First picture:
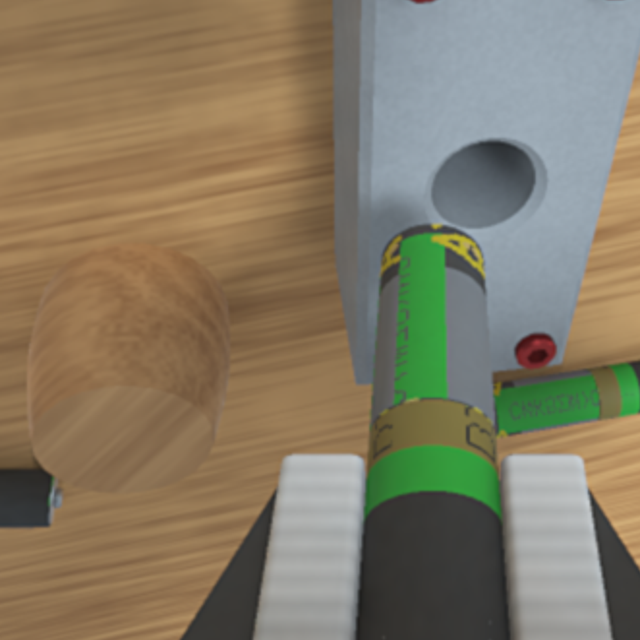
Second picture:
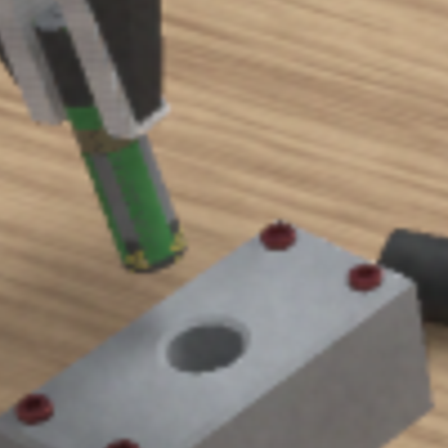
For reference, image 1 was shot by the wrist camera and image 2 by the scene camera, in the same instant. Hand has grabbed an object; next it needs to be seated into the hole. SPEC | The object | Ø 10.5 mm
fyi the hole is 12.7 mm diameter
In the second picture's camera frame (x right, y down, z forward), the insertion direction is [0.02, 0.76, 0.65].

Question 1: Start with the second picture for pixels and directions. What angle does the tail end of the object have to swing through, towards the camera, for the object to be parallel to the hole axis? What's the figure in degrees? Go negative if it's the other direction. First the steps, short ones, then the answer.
If it were straight, the object would be seen about 54° from end-on
It's seen about 63° from end-on
Its tail end leans 63 - 54 = 9° farther from the camera, so its tip points closer to the camera
So: 9
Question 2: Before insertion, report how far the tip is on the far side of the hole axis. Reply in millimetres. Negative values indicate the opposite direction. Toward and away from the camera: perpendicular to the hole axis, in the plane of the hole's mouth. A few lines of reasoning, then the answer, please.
The second picture: tip at [155, 257], hole at [204, 343]
The first picture: tip at [432, 261], hole at [486, 192]
Let g be the gap along the axis, d the offset away from the second picture's camera, and s the offset to the right in the second picture
s ≈ -4.6 mm
In the second picture it looks 14.8 mm out along the axis: 0.8 g + 0.61 d = 14.8
In the first picture it looks 4.3 mm out along the axis: 0.64 g - 0.68 d - 0.36 s = 4.3
Solving: g = 12.5 mm, d = 7.9 mm
So: 7.9
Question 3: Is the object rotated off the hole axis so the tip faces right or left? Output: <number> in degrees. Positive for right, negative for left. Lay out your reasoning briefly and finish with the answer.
Tip at [155, 257]
20 mm back along its center line: [115, 149]
If it were straight, that would be at [134, 154]
The difference has a component of 17.3 px left
At about 6.58 px/mm, that's 17.3 / 6.58 = 2.6 mm
Its tail end leans asin(2.6 / 20) = 7° that way, so its tip points right
So: 7
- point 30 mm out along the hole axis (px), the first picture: [567, 388]
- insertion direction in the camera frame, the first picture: [-0.20, -0.65, 0.74]
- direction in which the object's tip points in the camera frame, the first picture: [0.00, -0.66, 0.75]
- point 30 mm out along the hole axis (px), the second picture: [173, 191]
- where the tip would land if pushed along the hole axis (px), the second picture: [169, 320]
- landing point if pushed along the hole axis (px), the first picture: [410, 188]
